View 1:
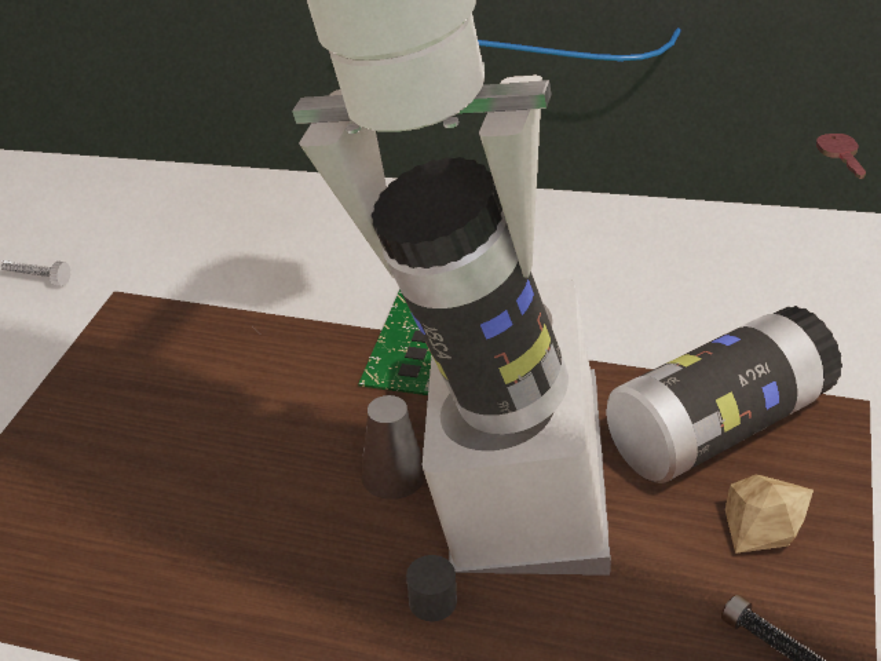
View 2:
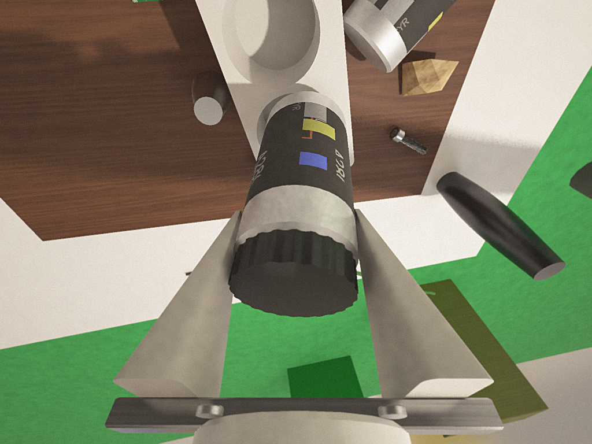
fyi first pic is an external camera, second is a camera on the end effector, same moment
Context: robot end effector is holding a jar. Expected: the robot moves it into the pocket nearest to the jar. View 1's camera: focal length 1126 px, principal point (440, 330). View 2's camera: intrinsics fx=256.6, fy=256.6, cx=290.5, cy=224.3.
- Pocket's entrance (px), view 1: (497, 408)
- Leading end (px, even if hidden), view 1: (513, 391)
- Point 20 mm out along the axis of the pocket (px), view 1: (488, 373)
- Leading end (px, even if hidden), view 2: (306, 129)
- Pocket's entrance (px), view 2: (294, 134)
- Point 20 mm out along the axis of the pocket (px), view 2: (295, 149)
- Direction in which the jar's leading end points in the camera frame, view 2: [0.08, -0.78, 0.62]
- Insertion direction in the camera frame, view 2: [0.01, -0.70, 0.71]
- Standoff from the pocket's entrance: 5.3 mm
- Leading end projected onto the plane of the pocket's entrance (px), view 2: (305, 126)
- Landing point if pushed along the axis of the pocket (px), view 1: (515, 400)

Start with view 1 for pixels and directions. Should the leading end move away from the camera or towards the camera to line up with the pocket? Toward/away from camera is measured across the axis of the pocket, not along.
Towards

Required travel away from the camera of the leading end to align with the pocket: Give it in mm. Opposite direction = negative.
-2.0

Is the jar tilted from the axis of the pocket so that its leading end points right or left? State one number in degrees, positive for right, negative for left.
7

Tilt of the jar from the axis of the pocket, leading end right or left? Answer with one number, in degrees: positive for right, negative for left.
7

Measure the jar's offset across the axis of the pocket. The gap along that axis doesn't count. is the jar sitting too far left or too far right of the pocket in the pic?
too far right

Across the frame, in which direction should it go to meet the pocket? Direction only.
left

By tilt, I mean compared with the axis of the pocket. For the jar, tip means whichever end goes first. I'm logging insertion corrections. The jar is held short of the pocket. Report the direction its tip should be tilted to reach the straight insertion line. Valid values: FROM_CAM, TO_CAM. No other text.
TO_CAM

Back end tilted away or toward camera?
toward

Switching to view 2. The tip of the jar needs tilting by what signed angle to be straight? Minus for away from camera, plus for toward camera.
-7°

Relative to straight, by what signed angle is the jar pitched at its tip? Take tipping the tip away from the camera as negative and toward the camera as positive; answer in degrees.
+7°
